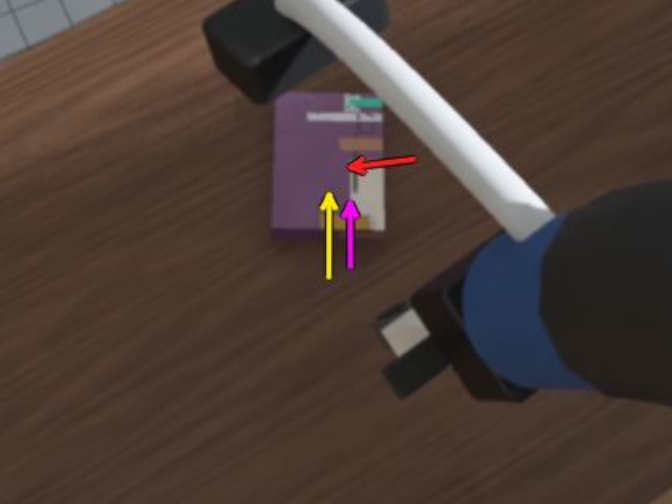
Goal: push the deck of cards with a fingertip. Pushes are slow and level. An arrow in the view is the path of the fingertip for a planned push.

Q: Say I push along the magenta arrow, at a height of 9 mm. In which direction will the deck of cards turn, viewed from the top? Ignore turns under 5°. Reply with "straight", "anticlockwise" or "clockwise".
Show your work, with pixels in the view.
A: The push goes from (350, 266) to (350, 203).
In the view, it goes mostly up.
The center of mass is at (327, 166).
The push's line passes right of the center of mass.
Pushing up, right of the center of mass, turns it counterclockwise.
Answer: anticlockwise
